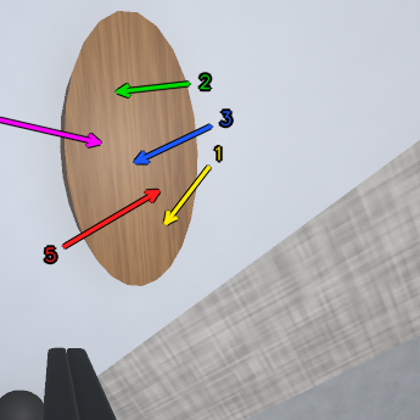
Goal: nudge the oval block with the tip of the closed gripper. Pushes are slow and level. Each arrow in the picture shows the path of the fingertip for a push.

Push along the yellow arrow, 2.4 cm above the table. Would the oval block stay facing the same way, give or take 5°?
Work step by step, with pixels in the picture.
The push goes from [208, 167] to [166, 222].
In the picture, it goes mostly down.
The center of mass is at [123, 165].
The push's line passes right of the center of mass.
Pushing down, right of the center of mass, turns it clockwise.
Answer: No
